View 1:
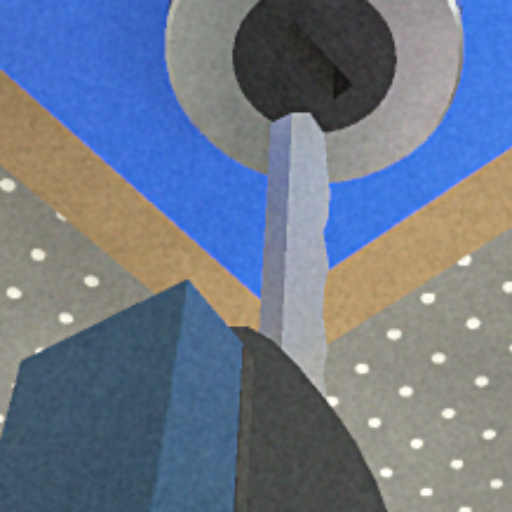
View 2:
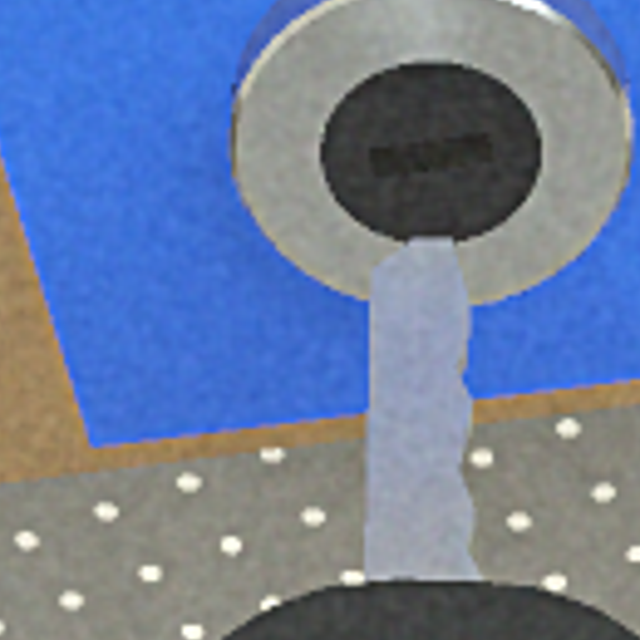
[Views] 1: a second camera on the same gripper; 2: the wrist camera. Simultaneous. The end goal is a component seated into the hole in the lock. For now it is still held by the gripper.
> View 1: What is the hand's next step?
Roll the component 10° counterclockwise, as seen from its tail end. Then push it straight in.
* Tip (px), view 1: [306, 129]
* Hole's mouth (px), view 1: [314, 60]
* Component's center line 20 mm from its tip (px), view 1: [300, 308]
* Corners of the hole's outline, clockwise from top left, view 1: [274, 36], [294, 20], [353, 84], [333, 99]
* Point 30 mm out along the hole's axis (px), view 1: [307, 321]
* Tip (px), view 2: [432, 250]
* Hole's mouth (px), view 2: [431, 155]
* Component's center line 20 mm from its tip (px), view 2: [433, 488]
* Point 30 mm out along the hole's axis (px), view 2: [433, 501]
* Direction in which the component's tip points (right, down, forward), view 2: [0.00, -0.68, 0.73]
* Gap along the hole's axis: 8 mm
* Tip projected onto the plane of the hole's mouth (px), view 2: [432, 163]
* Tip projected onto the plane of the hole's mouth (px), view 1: [308, 64]

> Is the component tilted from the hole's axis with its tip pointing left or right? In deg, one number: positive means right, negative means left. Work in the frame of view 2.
0

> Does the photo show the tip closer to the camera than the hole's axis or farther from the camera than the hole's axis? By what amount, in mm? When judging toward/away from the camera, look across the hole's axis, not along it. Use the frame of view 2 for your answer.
1 mm farther

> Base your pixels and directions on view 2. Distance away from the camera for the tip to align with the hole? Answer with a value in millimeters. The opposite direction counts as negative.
-1
